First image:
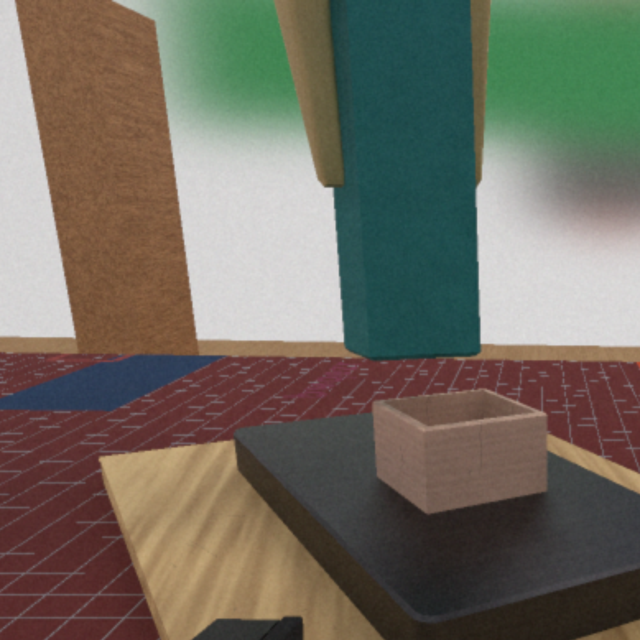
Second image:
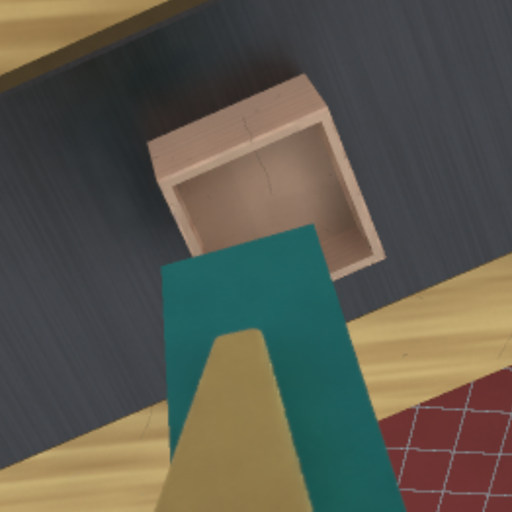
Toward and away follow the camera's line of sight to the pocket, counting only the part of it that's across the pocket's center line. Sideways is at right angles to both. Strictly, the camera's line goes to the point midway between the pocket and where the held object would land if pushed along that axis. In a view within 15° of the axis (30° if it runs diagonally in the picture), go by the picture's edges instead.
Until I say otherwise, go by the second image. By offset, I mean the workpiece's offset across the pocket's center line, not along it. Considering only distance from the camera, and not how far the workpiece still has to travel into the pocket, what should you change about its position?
Move it closer to the camera
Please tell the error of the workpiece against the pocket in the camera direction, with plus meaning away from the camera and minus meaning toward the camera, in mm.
+6.2 mm
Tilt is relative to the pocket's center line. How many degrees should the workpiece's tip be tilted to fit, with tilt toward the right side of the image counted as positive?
-4°
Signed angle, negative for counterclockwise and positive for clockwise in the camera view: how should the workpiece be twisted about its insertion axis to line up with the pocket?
-6°
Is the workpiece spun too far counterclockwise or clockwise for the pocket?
Clockwise
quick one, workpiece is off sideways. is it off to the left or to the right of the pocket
to the left
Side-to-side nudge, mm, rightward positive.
6.5 mm
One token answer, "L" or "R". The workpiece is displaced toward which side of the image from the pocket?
L
